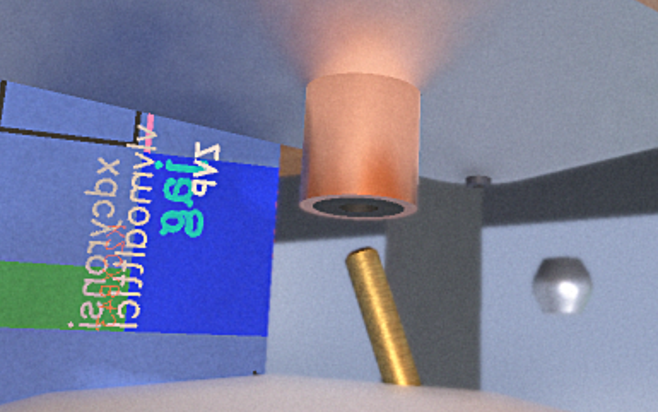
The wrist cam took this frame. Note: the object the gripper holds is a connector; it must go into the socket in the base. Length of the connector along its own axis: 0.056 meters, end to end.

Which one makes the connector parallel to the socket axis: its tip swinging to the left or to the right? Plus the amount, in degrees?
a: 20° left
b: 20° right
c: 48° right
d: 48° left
b

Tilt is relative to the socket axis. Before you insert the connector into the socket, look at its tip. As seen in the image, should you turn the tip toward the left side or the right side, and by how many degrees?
The right side, 20 degrees
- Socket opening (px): (359,207)
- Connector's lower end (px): (359,250)
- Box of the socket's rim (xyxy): [339, 203, 378, 211]
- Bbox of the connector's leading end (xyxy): [347, 246, 371, 255]
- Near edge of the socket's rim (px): (359,203)
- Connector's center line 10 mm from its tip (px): (386,333)
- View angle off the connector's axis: 77°
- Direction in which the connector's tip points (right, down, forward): [-0.34, -0.91, 0.24]
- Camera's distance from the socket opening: 10.5 cm
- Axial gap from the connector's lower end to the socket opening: 5 mm
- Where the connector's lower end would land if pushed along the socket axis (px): (361,211)
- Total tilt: 20°
